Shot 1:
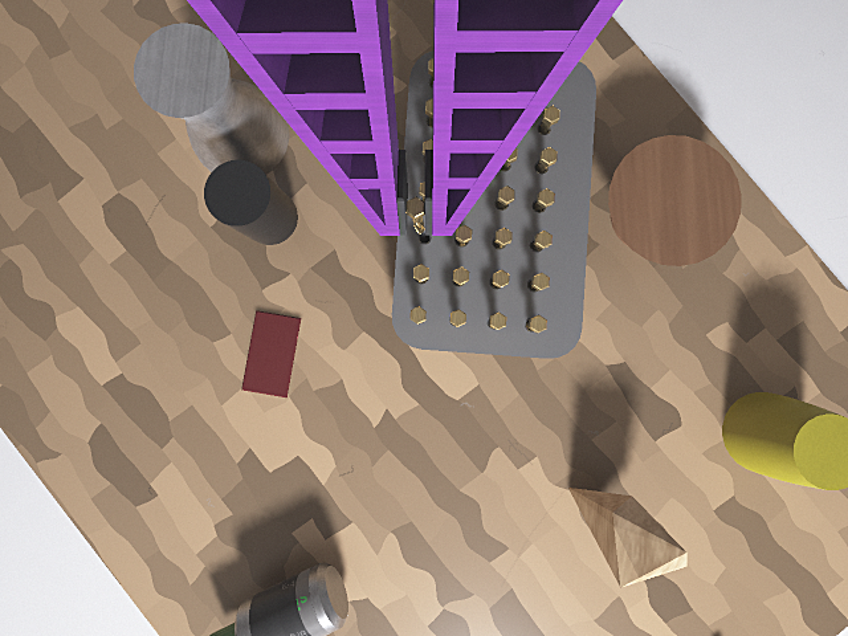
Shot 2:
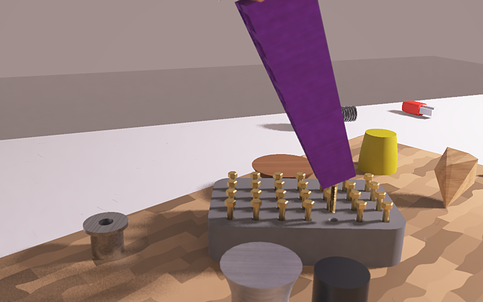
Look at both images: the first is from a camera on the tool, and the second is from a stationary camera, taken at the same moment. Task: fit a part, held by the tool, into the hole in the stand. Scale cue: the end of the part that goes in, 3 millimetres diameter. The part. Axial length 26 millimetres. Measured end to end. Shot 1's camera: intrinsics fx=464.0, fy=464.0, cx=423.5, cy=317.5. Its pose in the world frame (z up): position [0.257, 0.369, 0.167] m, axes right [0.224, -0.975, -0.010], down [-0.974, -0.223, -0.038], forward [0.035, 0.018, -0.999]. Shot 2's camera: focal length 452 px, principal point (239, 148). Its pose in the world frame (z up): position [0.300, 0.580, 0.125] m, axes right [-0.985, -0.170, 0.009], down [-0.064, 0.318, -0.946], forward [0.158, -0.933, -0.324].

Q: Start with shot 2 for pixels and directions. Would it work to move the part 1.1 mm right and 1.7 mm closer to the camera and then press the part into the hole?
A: Not yet. That move goes the wrong way. Move the part 1.1 mm right and 1.7 mm farther from the camera. Then push it straight in.
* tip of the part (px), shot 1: (419, 229)
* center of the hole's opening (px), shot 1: (424, 237)
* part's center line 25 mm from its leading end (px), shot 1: (415, 208)
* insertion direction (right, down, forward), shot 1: [0.01, 0.04, 1.00]
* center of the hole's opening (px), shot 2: (333, 219)
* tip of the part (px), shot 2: (331, 211)
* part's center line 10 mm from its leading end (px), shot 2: (333, 192)
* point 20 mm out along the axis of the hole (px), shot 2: (336, 182)
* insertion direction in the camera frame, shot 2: [-0.01, 0.95, 0.32]
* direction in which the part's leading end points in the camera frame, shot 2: [-0.03, 0.94, 0.35]
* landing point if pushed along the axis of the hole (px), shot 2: (330, 221)
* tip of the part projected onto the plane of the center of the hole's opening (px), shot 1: (420, 232)
